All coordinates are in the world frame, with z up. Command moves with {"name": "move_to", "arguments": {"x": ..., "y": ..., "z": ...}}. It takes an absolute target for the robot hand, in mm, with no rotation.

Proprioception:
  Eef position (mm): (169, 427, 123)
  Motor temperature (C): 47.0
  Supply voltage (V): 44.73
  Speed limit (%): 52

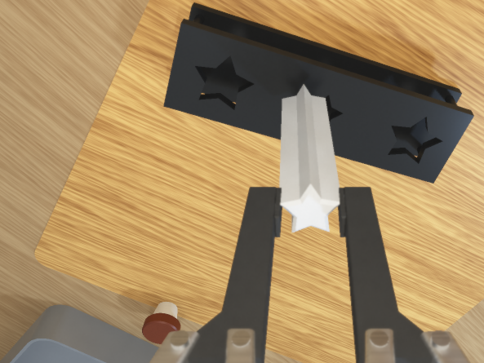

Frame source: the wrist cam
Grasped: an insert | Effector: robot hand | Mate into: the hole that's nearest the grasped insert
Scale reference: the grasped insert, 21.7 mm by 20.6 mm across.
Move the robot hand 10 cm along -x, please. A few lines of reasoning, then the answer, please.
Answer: Now at (169, 427, 123)
Move by (-100, 0, 0)
x: 169 - 100 = 69
y: 427 + 0 = 427
z: 123 + 0 = 123
Answer: {"name": "move_to", "arguments": {"x": 69, "y": 427, "z": 123}}
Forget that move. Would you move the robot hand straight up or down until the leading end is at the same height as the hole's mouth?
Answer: {"name": "move_to", "arguments": {"x": 169, "y": 427, "z": 114}}
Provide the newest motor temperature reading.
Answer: 47.0 C
